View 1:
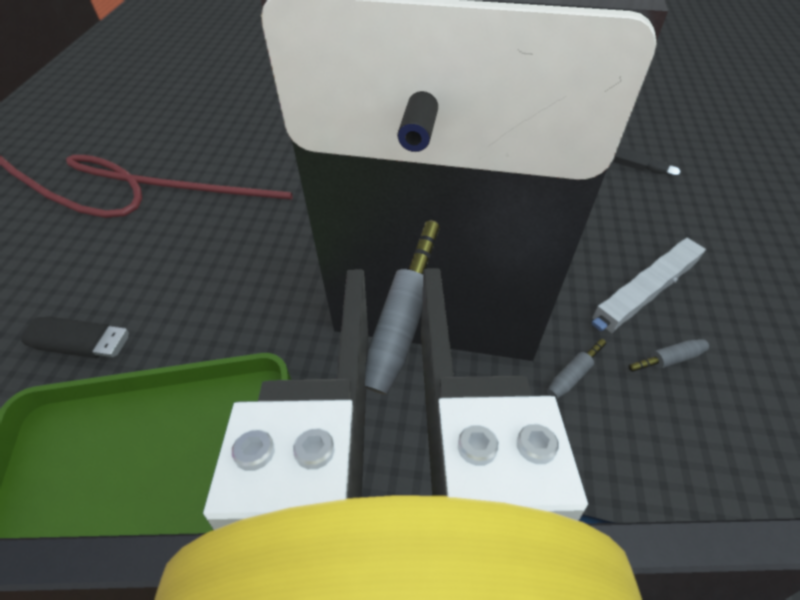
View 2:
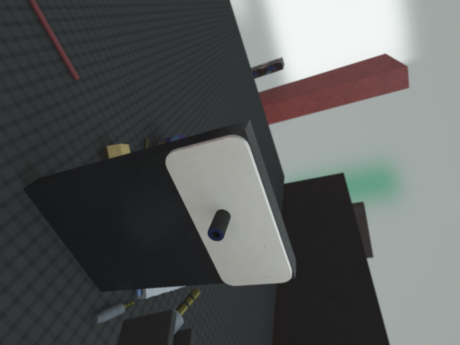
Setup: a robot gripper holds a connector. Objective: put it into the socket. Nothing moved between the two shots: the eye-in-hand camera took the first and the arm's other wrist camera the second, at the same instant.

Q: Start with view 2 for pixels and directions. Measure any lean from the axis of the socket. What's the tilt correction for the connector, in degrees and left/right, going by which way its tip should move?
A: 19° left
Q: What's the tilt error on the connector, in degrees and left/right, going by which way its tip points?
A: 19° right
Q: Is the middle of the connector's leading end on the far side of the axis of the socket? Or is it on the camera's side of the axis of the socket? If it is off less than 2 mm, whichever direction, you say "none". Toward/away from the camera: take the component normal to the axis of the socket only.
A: far side
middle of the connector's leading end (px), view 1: (433, 223)
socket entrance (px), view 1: (413, 138)
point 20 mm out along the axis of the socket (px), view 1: (398, 189)
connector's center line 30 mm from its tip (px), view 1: (389, 347)
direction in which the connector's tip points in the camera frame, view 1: [0.32, -0.89, 0.32]
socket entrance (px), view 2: (215, 234)
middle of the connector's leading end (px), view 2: (197, 290)
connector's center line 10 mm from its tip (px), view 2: (182, 308)
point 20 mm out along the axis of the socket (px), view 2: (203, 266)
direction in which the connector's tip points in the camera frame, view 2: [0.52, -0.38, 0.77]
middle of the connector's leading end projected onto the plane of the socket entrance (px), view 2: (213, 249)
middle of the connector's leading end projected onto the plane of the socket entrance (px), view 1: (447, 157)
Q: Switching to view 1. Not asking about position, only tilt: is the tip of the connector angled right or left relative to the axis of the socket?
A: right
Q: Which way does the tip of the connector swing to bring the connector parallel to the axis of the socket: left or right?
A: left
